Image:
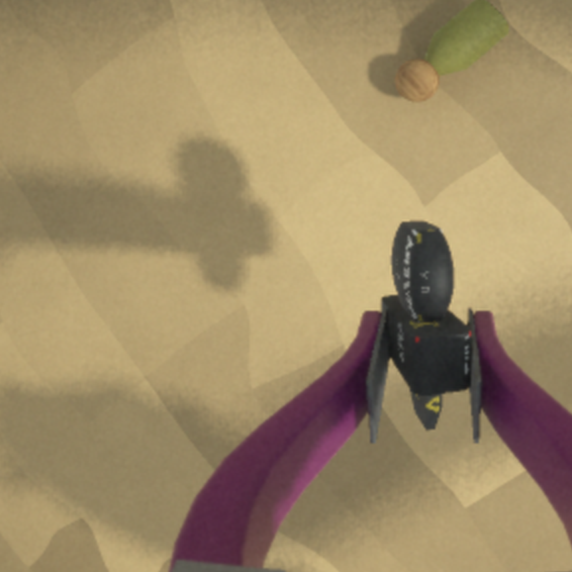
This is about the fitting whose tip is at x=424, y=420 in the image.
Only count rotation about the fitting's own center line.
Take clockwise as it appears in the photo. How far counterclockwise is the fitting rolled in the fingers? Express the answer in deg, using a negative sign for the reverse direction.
17
